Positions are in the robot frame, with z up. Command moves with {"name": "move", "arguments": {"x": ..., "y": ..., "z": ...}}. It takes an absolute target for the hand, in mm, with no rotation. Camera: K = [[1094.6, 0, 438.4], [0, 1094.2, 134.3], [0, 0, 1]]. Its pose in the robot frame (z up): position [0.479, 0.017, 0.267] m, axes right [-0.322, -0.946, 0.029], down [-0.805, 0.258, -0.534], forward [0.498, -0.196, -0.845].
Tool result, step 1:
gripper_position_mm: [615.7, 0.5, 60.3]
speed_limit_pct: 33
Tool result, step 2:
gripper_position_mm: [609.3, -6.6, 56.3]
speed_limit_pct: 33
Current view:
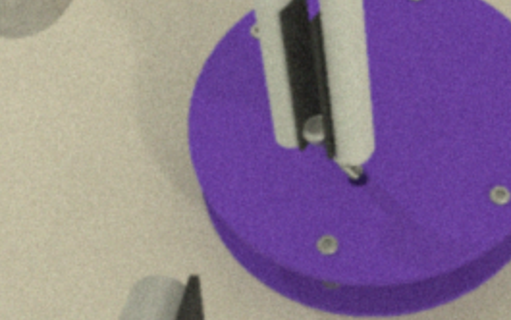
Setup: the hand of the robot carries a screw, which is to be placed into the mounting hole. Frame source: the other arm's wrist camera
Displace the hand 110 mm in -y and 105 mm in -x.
{"name": "move", "arguments": {"x": 504.3, "y": -116.6, "z": 56.3}}

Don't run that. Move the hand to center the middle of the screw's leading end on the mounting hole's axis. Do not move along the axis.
{"name": "move", "arguments": {"x": 609.3, "y": -7.2, "z": 56.3}}

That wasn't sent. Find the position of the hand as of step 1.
[615.7, 0.5, 60.3]
